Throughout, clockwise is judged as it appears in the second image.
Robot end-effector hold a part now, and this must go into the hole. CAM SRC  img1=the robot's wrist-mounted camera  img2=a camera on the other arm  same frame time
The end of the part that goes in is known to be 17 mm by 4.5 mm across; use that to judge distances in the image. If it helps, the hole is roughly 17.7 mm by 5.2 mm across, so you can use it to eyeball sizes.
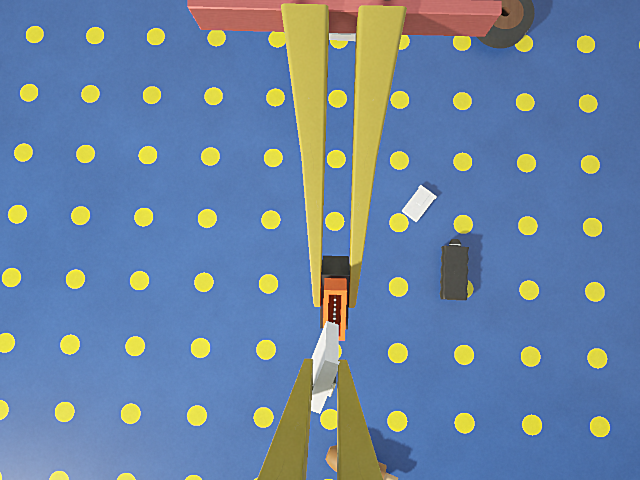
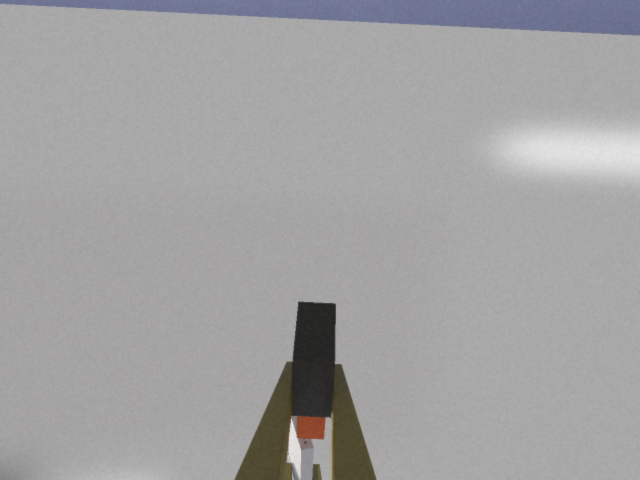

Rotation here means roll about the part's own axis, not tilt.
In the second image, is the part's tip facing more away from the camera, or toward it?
toward
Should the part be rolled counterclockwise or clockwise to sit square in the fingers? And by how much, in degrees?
clockwise, 18°
